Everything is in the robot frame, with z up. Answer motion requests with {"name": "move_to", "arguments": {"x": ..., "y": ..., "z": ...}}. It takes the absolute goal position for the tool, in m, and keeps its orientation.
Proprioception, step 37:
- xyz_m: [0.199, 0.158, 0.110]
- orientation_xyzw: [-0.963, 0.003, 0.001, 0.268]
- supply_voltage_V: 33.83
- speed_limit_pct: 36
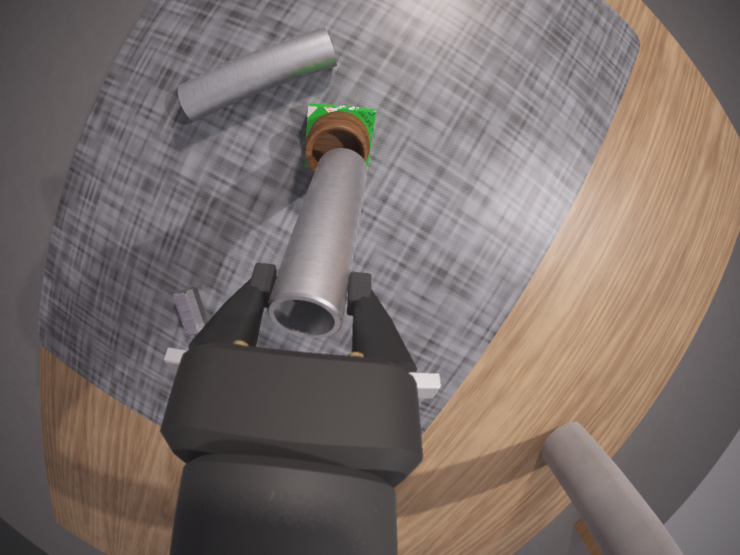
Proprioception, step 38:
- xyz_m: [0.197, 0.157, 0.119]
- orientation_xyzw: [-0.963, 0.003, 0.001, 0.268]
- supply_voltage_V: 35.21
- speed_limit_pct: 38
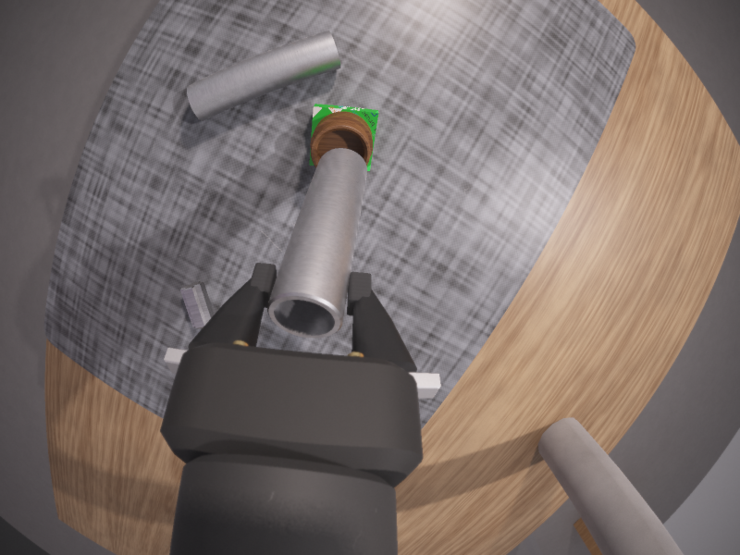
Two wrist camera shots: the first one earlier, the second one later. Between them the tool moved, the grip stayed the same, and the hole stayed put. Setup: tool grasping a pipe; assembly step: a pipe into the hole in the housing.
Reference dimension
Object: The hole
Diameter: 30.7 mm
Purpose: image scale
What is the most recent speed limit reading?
38%
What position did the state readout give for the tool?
[0.197, 0.157, 0.119]
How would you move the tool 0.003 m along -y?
{"name": "move_to", "arguments": {"x": 0.197, "y": 0.154, "z": 0.119}}
